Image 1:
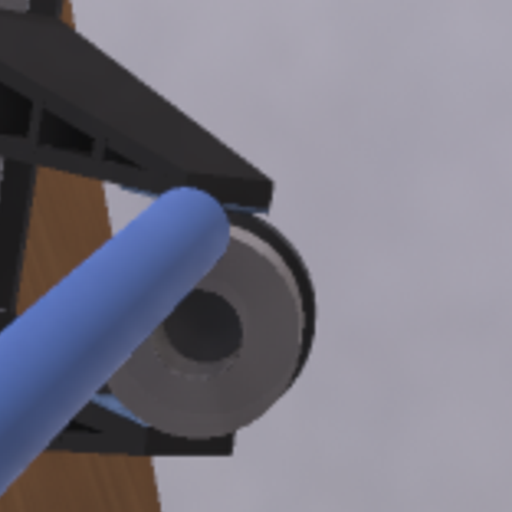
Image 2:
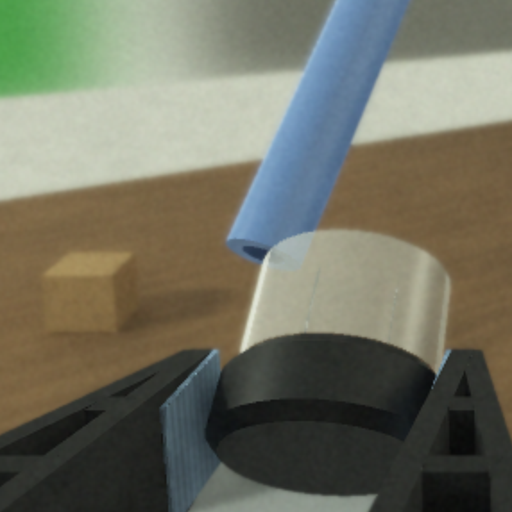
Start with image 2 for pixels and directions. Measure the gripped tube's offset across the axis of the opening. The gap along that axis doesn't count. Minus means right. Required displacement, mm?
-12.4 mm
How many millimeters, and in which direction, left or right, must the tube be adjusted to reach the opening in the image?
12.4 mm, right
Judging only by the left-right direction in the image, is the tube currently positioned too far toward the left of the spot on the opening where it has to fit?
Yes
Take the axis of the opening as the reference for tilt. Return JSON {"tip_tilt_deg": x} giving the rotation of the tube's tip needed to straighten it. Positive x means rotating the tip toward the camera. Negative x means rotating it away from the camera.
{"tip_tilt_deg": 14}
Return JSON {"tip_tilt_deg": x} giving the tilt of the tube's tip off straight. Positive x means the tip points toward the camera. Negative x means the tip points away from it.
{"tip_tilt_deg": -14}
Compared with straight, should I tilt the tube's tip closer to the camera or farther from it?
Closer to the camera.
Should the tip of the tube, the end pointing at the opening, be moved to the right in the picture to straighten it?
Yes
